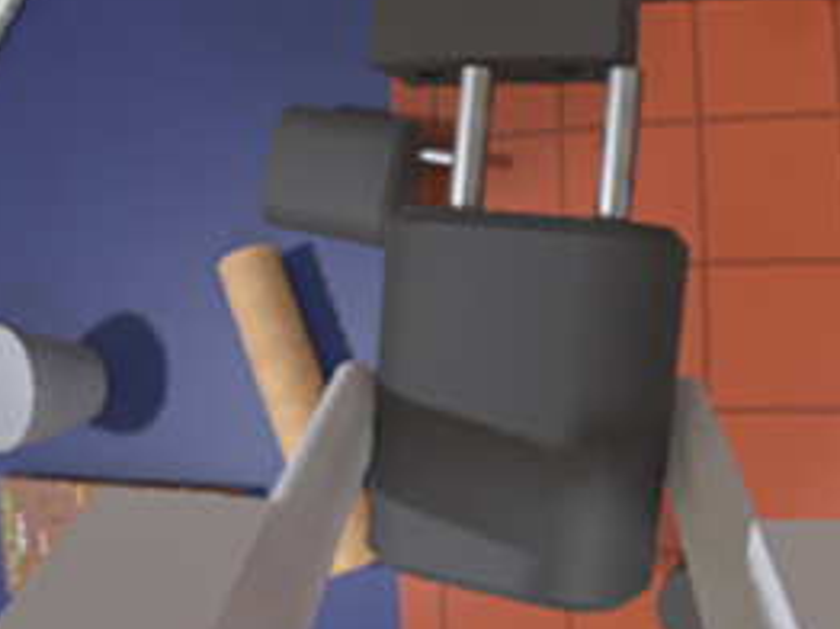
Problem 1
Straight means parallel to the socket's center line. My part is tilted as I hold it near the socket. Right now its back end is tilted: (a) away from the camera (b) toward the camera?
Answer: a
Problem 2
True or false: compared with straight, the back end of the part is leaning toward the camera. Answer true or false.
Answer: false
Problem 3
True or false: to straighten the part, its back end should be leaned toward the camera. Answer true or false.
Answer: true
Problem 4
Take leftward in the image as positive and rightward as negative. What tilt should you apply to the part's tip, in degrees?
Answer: 2°
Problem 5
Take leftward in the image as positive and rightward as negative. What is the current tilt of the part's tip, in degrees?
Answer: -2°
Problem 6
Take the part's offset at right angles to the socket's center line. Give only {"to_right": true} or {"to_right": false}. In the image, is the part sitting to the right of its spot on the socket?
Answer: {"to_right": true}
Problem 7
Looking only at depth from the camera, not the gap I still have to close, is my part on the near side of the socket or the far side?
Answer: It's on the near side.
